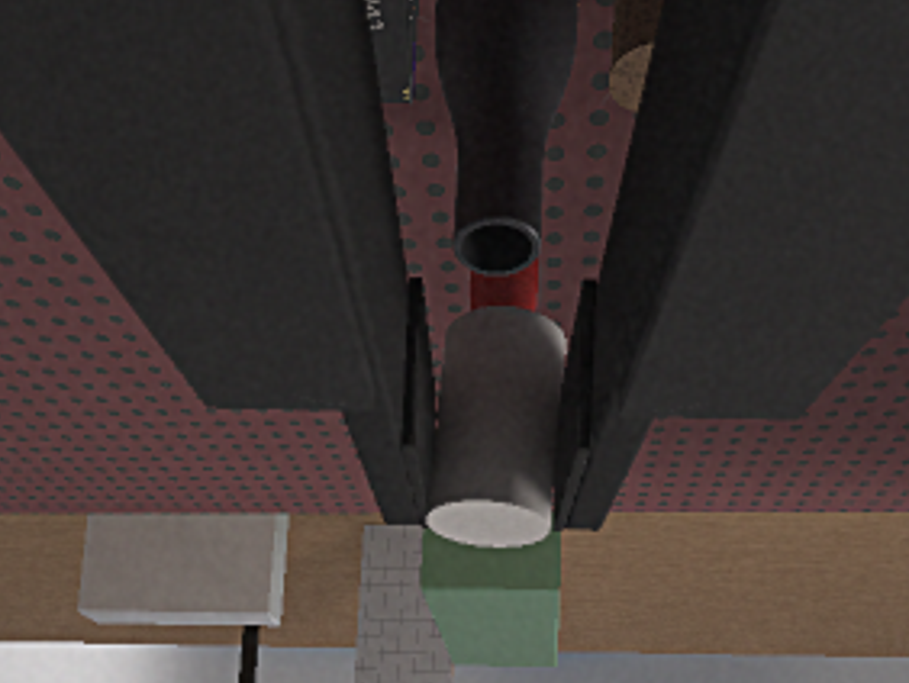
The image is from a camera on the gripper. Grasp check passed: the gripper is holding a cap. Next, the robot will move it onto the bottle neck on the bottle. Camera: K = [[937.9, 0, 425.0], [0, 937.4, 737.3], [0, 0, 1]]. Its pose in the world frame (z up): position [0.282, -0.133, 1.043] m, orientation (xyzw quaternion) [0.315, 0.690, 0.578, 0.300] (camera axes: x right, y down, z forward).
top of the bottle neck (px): (496,249)
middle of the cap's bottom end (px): (505,340)
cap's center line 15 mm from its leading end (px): (495,445)
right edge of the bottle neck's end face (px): (540,249)
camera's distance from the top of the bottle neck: 14.5 cm
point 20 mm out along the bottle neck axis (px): (490,385)
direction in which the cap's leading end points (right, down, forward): [0.10, -0.99, 0.13]
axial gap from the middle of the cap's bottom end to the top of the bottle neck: 13 mm
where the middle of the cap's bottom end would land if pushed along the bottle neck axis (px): (508,250)
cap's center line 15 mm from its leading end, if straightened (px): (501,445)
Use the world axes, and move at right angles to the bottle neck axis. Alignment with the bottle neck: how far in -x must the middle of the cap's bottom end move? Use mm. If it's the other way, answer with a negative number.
-1
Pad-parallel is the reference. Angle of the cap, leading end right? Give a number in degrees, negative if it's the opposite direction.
3
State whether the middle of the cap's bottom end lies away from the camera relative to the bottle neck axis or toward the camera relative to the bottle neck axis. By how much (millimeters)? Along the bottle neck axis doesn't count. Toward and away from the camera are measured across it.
0 mm
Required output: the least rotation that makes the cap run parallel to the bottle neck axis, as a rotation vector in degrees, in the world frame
[-1, -3, 0]
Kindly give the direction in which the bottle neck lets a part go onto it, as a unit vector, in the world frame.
[0.00, 0.00, -1.00]
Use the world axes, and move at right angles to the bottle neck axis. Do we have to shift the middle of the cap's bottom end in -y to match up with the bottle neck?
yes
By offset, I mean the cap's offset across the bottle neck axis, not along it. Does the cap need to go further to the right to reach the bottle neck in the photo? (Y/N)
N
